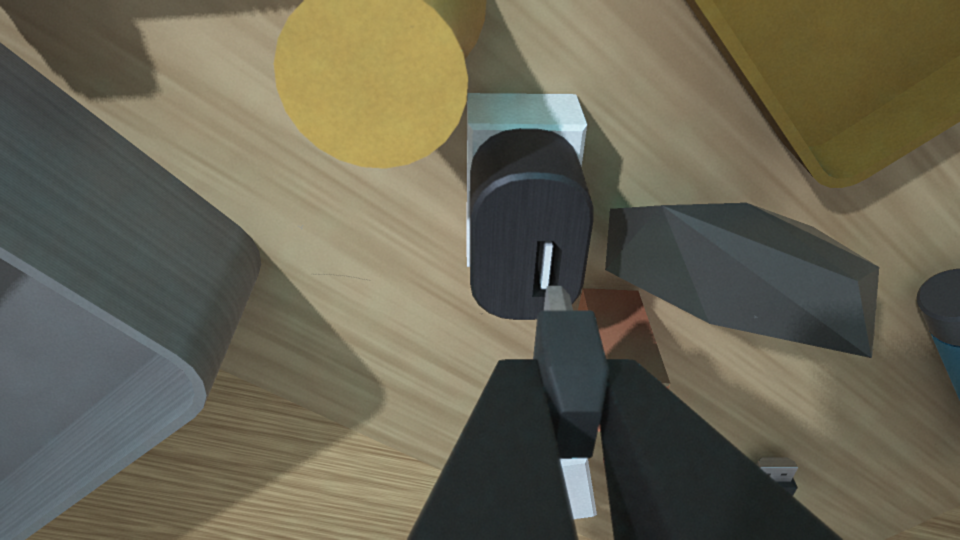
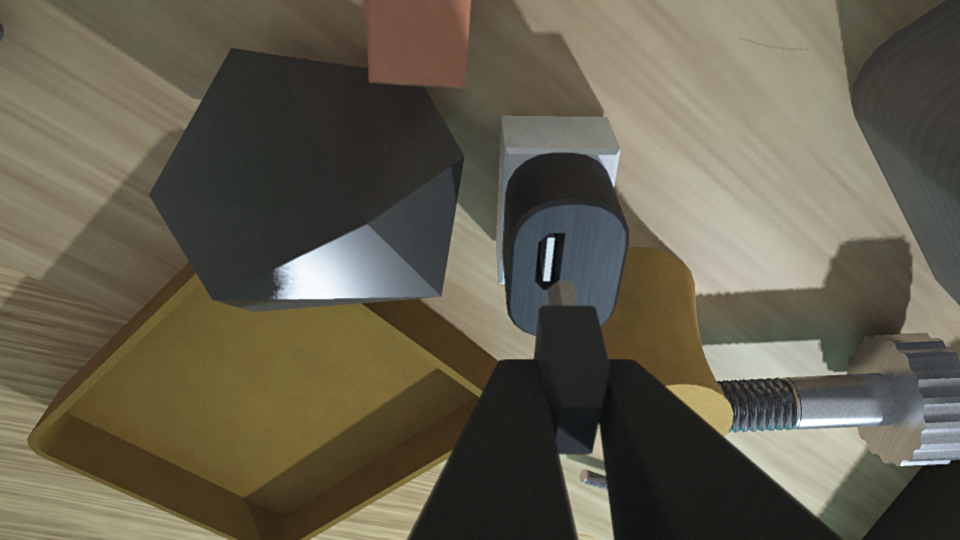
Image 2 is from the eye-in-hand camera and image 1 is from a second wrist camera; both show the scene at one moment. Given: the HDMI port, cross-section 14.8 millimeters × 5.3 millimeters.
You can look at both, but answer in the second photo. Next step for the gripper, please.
It's lined up and straight, so push it straight in.
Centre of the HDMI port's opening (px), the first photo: (547, 270)
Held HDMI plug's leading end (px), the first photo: (554, 313)
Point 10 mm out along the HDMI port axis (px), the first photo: (552, 301)
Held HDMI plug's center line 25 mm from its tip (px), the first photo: (573, 417)
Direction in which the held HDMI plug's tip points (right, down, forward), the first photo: [-0.03, -0.61, 0.79]
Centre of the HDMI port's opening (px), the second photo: (549, 262)
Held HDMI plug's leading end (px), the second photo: (556, 308)
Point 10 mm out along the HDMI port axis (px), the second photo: (554, 293)
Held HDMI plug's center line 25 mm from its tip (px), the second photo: (574, 413)
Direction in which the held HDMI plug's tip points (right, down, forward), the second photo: [-0.01, -0.62, 0.79]
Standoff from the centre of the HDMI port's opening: 14 mm
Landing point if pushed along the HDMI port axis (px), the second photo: (549, 263)
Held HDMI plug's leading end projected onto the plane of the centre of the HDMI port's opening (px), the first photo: (547, 268)
